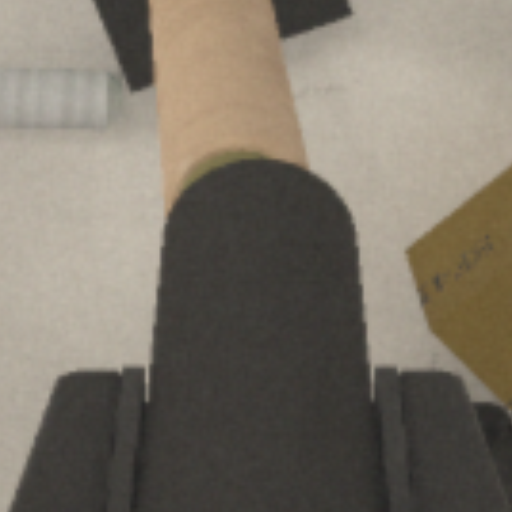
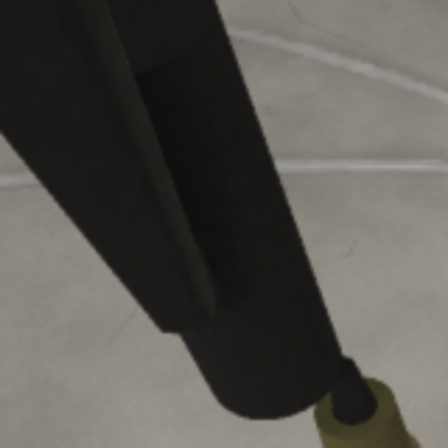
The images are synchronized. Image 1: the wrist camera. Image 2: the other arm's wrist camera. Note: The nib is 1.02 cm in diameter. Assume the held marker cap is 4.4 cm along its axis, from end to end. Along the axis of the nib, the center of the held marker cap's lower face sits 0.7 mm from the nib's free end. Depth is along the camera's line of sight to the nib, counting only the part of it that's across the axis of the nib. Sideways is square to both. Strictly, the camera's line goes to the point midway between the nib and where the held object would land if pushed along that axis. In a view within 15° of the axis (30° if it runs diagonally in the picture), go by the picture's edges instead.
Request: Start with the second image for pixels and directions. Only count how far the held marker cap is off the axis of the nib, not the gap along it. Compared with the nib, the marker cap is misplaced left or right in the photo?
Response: Left
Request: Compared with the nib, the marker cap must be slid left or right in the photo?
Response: Right
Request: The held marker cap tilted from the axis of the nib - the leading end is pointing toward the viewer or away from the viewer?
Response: away
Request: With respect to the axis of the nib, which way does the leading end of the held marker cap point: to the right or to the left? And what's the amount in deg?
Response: right, 1°
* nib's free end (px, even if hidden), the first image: (257, 322)
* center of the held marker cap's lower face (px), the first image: (259, 244)
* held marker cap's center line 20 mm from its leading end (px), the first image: (259, 397)
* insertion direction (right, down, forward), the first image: [-0.08, -0.32, 0.95]
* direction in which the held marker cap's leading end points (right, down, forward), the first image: [0.00, -0.32, 0.95]
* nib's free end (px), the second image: (341, 366)
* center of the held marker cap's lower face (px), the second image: (277, 368)
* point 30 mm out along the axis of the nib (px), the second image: (269, 146)
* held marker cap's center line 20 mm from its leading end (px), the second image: (220, 243)
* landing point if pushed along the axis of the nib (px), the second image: (278, 371)
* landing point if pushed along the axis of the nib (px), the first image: (259, 240)
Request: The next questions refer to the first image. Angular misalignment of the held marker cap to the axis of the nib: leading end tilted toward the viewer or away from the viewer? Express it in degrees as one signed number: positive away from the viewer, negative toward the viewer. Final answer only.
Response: 1
